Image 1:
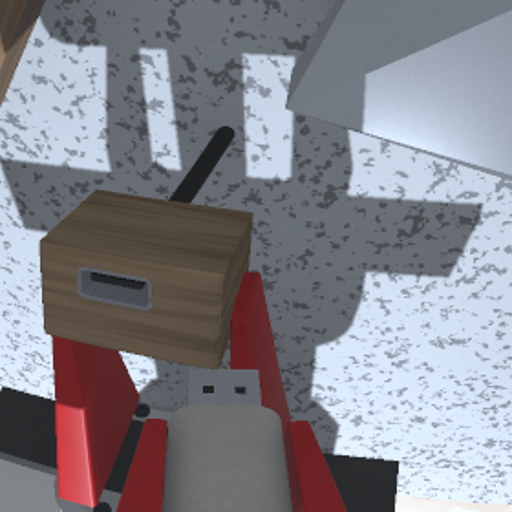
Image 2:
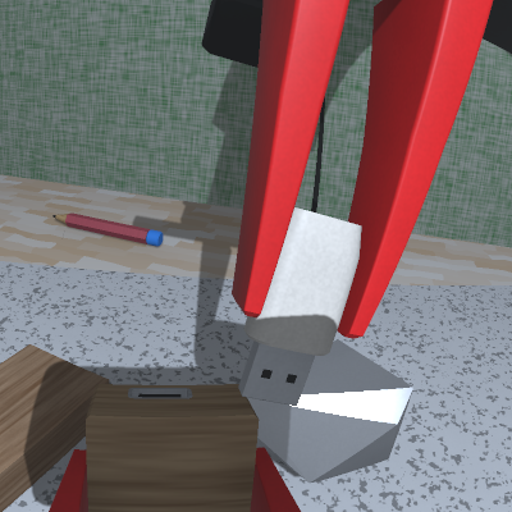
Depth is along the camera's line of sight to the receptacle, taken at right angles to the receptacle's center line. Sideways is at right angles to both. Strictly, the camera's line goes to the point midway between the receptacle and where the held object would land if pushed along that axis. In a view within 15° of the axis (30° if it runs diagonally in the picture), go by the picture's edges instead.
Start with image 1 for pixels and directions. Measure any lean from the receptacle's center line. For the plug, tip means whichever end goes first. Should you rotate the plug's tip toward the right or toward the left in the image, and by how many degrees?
Toward the right, 15°
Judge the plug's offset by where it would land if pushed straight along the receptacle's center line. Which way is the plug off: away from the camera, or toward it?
away
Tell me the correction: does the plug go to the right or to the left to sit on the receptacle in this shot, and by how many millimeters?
To the left, 24.4 millimeters
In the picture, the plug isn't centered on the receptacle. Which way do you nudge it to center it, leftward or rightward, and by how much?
Leftward, 24.4 mm
